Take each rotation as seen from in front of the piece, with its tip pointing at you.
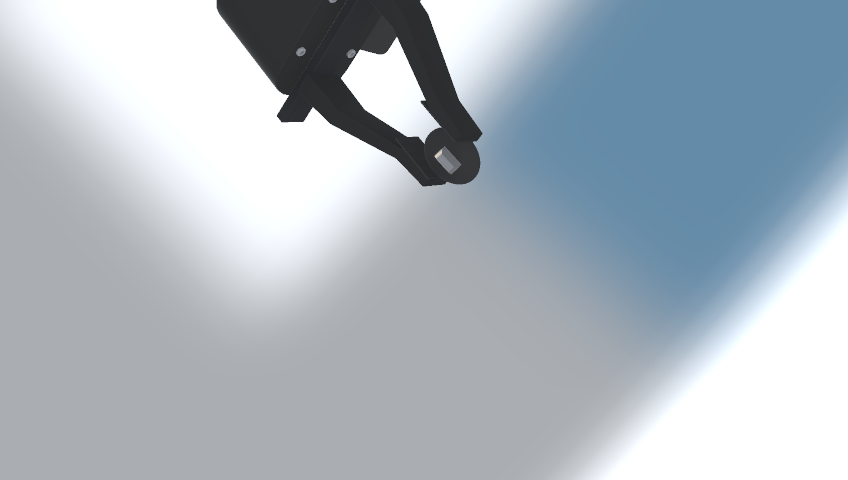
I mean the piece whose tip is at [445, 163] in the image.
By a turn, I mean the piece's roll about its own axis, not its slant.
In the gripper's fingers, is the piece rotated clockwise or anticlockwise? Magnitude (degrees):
11° clockwise
